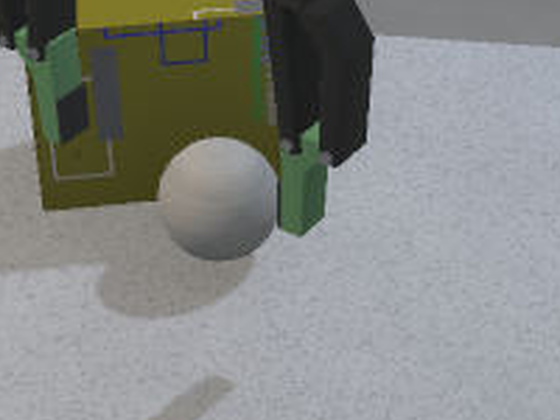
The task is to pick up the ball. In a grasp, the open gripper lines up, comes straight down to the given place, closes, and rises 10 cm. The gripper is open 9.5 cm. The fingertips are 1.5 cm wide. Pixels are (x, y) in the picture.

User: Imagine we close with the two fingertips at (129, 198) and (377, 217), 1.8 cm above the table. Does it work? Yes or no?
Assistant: Yes
